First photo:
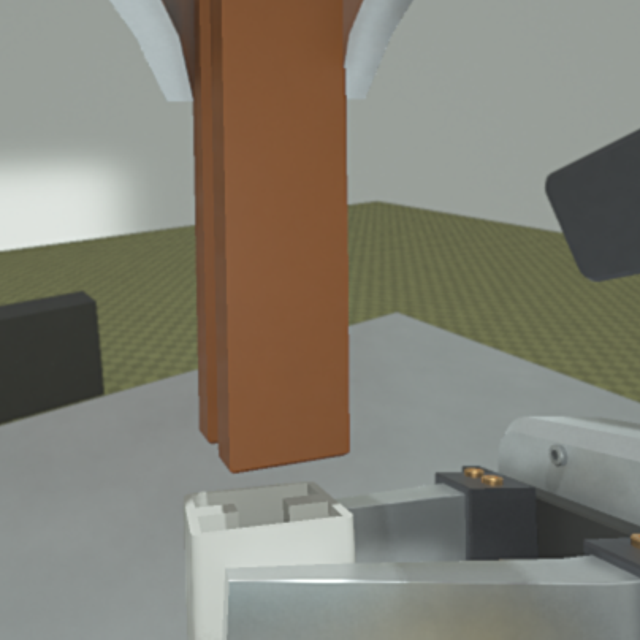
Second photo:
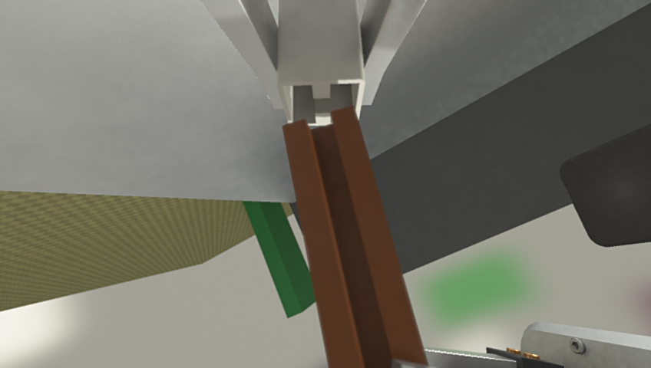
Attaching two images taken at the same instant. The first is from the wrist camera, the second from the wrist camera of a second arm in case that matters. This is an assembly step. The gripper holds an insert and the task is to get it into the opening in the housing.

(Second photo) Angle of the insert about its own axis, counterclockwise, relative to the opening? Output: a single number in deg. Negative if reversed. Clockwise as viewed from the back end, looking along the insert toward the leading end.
+9

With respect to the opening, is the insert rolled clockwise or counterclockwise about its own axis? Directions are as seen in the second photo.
counterclockwise

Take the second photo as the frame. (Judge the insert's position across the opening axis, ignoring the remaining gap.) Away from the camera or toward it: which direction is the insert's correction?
Away from the camera.

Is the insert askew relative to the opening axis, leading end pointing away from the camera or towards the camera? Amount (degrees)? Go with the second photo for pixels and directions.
0°

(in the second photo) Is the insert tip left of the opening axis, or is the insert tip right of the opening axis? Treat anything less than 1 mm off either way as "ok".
ok

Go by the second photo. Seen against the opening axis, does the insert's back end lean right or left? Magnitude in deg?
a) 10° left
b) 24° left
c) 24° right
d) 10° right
d

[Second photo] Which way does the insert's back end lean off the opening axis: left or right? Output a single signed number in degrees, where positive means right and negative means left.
+10

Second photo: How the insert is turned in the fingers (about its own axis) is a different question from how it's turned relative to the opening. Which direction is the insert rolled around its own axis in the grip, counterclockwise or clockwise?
counterclockwise
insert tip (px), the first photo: (270, 445)
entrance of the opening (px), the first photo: (261, 504)
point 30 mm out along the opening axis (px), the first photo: (253, 334)
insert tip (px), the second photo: (323, 130)
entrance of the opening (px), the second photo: (322, 106)
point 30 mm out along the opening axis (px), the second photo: (325, 192)
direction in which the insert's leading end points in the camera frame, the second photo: [-0.22, -0.93, 0.29]
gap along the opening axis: 10.1 mm
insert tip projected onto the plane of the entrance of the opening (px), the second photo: (322, 102)
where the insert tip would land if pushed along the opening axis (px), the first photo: (273, 503)
